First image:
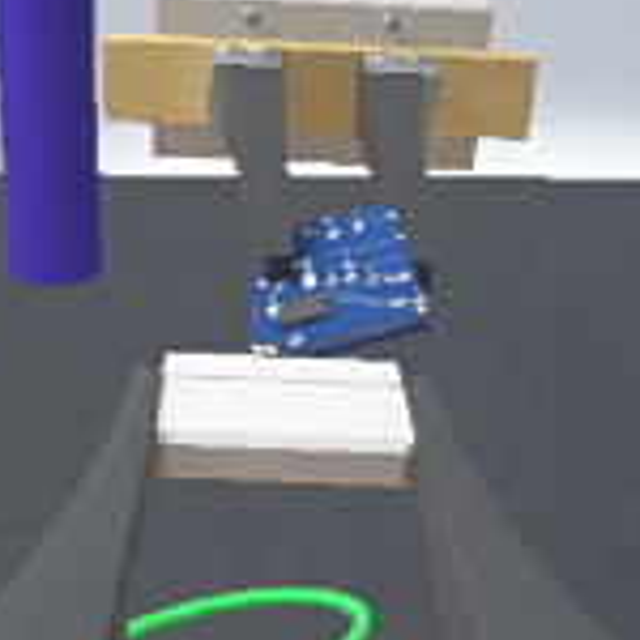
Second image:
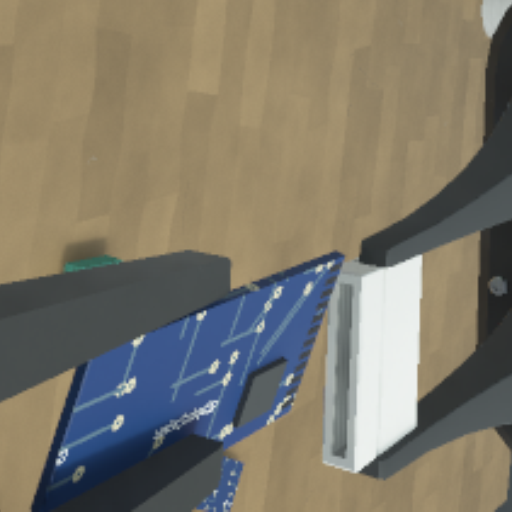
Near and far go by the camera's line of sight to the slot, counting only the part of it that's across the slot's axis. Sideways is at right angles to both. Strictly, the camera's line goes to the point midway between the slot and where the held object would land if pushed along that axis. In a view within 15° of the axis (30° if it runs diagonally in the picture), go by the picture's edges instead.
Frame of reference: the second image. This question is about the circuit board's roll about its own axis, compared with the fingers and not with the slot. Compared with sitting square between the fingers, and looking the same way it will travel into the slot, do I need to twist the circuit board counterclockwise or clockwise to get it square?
counterclockwise
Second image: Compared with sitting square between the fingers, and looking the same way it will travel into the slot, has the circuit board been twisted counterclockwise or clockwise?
clockwise
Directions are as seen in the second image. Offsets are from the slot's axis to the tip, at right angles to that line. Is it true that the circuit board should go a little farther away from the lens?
Yes
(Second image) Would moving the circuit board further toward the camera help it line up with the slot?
No
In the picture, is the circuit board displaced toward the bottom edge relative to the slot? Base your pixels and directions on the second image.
No
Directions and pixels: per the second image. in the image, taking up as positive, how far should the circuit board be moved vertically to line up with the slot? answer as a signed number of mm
-7 mm
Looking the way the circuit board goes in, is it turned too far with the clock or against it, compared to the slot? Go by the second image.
With it
